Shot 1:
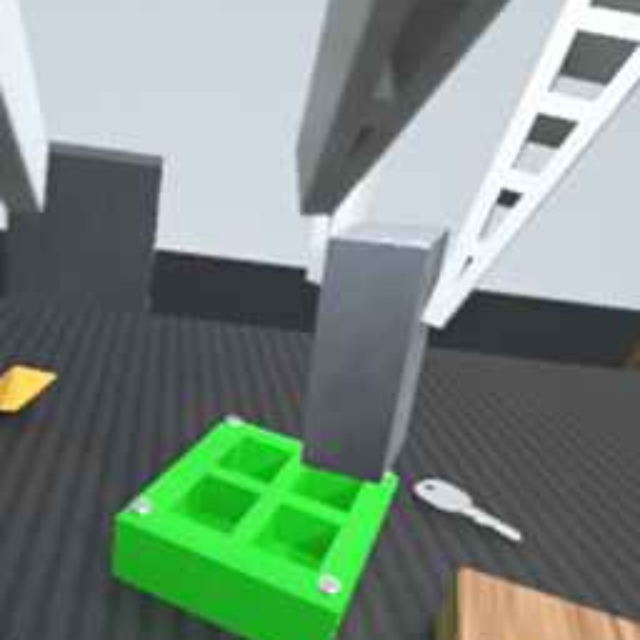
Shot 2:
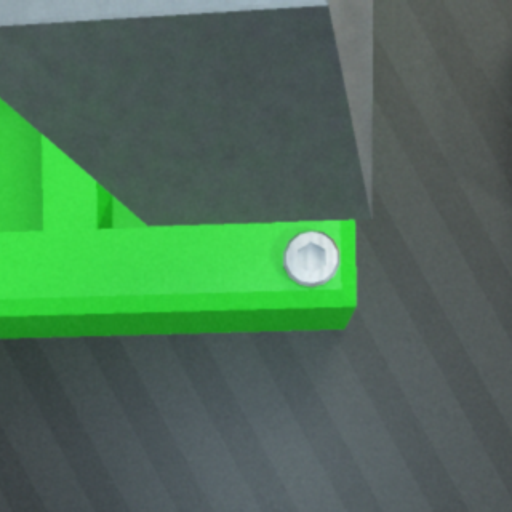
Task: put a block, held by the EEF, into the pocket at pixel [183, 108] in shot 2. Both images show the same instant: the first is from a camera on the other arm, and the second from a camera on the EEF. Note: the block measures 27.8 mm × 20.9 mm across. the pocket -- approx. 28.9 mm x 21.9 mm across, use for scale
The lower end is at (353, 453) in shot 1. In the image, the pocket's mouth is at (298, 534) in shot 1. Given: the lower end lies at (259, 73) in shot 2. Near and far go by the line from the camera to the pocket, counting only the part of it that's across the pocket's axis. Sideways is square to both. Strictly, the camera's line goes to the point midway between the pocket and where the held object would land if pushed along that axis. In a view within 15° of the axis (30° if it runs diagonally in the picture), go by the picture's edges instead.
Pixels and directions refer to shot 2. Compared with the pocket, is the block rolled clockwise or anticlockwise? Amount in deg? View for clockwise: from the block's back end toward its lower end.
1 degree clockwise
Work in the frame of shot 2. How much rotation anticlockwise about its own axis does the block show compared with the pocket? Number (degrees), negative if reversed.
-1
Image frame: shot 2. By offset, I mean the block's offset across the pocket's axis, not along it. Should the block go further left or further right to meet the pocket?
left
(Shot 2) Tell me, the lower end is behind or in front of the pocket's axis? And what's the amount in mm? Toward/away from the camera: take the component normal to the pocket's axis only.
8.9 mm in front
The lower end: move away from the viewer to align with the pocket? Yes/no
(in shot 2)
Yes
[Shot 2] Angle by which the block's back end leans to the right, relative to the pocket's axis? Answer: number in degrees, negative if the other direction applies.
-7
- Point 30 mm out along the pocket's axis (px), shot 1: (321, 453)
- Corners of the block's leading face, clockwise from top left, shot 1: (330, 425), (403, 441), (380, 486), (298, 465)
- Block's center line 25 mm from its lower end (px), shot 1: (368, 364)
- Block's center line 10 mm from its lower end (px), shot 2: (244, 38)
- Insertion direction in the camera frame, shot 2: [0.07, 0.00, 1.00]
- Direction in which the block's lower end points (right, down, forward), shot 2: [0.19, -0.01, 0.98]
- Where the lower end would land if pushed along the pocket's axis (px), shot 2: (261, 170)
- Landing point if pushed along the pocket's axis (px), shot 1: (319, 559)
